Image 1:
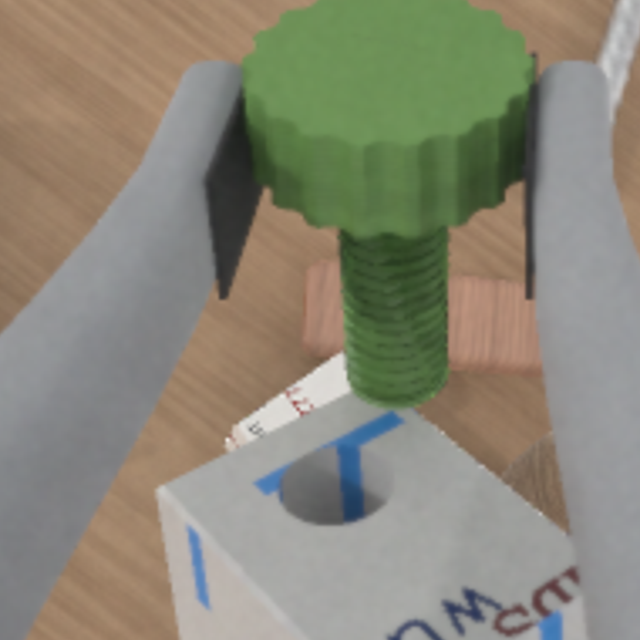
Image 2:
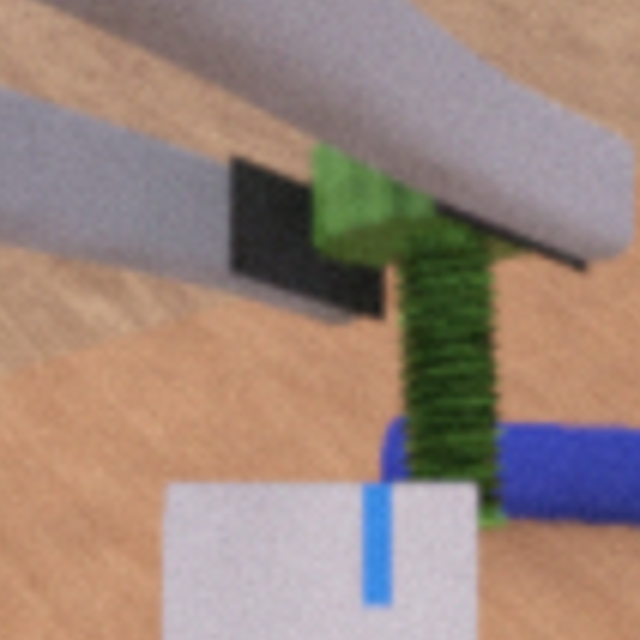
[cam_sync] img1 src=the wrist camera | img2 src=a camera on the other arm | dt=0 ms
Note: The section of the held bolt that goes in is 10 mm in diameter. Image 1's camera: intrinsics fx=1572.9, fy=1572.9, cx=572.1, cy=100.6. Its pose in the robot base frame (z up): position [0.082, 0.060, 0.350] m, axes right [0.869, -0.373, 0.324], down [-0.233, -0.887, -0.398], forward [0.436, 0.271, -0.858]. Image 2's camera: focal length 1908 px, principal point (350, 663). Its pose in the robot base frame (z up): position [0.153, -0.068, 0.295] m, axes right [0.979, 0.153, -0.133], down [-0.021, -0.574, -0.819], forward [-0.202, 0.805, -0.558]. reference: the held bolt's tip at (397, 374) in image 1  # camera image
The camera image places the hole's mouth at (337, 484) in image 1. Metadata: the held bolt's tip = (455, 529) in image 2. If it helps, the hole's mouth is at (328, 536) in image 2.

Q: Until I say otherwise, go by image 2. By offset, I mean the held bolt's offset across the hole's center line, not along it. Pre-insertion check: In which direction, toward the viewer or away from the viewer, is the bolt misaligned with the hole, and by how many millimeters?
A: Away from the viewer, 7 mm
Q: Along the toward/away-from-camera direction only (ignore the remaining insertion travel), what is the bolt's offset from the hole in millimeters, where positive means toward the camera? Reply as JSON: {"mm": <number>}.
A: {"mm": -7}
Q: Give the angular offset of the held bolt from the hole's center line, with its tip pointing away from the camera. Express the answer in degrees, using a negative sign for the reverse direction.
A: 6
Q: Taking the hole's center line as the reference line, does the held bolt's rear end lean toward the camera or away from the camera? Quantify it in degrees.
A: Toward, 6 deg
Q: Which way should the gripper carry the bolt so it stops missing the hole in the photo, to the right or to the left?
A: It should carry it to the left.
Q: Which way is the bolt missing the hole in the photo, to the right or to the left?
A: It's missing it to the right.
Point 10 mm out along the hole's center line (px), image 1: (328, 394)
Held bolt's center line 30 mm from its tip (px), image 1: (390, 117)
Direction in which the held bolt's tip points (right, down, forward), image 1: [-0.04, 0.82, 0.57]
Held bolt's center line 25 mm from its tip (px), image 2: (444, 260)
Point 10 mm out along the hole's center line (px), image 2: (328, 426)
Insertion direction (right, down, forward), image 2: [0.00, 0.99, -0.11]
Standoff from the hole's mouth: 2 mm
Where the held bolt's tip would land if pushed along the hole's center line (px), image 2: (455, 549)
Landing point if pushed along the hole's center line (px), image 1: (398, 390)
